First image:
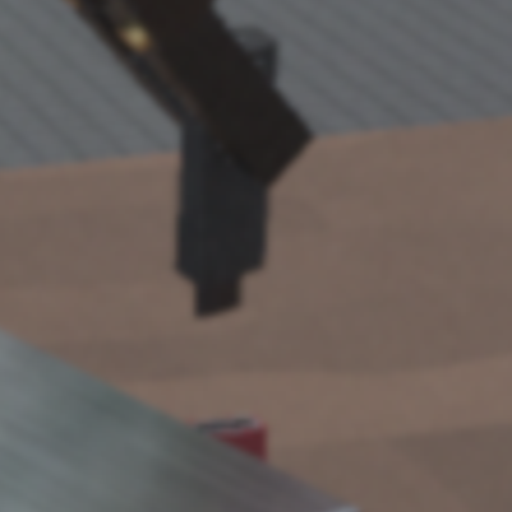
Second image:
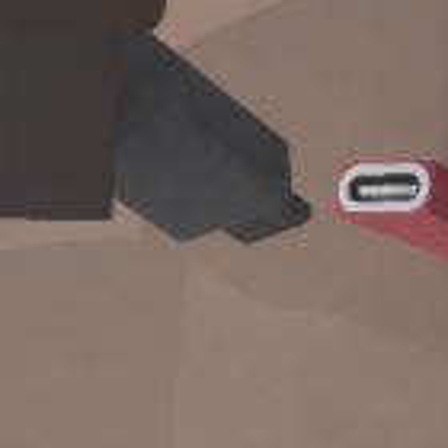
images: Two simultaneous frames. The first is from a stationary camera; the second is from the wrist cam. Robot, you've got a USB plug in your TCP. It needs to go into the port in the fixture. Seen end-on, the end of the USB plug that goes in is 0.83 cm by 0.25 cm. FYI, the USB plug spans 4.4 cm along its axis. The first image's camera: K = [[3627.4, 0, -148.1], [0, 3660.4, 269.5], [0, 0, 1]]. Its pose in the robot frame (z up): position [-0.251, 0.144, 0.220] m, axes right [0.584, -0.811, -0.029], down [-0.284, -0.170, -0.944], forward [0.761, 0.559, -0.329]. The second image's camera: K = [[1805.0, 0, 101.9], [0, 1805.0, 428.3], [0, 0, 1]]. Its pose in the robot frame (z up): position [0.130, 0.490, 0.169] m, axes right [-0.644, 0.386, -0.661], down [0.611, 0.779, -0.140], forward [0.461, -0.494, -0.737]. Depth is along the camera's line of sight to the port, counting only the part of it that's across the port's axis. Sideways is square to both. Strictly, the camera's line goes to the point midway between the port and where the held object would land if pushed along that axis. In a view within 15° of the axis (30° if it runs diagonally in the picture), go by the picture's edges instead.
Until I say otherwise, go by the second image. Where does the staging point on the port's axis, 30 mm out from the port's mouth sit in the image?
[194, 105]
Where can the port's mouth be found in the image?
[383, 188]
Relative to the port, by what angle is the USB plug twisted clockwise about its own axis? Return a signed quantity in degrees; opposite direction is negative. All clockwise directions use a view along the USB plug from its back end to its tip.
-19
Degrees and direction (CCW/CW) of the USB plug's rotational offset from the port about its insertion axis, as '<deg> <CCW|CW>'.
19 CCW
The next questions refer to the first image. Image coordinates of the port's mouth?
[225, 425]
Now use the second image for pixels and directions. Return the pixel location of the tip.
[276, 224]
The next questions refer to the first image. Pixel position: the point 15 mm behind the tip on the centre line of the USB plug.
[222, 221]
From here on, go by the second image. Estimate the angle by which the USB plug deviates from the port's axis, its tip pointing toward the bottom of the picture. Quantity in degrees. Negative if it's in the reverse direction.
10
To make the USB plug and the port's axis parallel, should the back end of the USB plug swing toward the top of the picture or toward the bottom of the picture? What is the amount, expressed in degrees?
10° down
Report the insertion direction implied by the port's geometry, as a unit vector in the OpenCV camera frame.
[0.66, 0.14, 0.74]
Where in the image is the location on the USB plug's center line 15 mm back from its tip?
[182, 155]
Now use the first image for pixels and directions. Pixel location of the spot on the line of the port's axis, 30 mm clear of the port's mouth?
[226, 229]
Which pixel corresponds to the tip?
[217, 311]
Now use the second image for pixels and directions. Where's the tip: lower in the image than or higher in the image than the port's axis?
lower
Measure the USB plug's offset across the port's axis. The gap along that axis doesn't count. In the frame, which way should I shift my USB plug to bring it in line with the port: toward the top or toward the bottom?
top
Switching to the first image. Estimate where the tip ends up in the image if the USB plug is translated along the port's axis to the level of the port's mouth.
[216, 407]
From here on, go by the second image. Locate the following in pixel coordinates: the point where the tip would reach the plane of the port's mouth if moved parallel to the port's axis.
[365, 258]
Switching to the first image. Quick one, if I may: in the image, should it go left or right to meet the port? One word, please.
right
